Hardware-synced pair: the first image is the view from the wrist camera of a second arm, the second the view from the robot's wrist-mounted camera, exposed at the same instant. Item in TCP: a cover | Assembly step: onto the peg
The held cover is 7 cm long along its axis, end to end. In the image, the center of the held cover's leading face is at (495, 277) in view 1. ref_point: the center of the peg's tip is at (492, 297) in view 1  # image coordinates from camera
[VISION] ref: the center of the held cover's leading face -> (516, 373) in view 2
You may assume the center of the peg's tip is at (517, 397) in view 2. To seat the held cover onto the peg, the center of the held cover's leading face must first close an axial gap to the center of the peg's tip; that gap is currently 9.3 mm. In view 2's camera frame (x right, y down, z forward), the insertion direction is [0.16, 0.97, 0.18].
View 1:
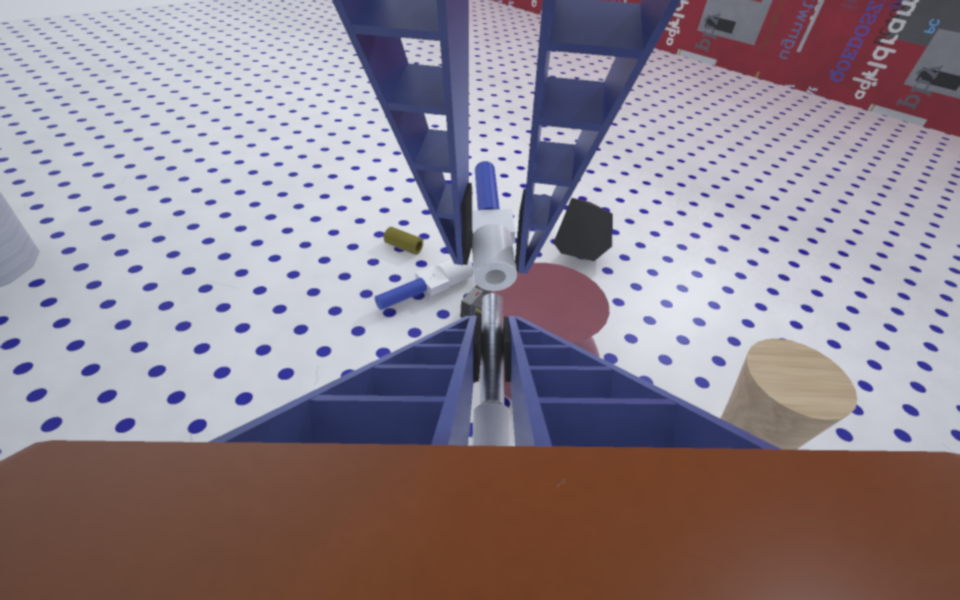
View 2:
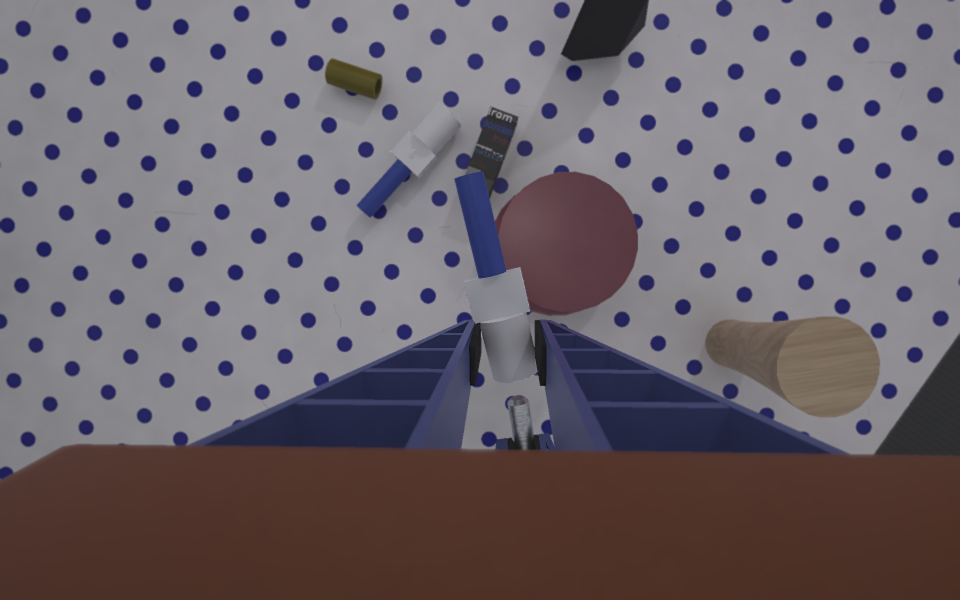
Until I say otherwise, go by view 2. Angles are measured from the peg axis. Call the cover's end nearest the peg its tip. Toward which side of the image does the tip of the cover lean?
Right

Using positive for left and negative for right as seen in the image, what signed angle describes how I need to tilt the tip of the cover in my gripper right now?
4°
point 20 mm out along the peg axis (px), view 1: (492, 258)
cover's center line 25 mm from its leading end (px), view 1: (491, 233)
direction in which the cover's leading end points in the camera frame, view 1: [0.06, 0.77, -0.64]
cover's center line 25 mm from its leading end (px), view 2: (499, 306)
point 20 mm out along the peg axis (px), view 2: (508, 344)
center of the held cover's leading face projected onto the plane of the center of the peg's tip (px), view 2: (520, 398)
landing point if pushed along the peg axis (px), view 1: (495, 295)
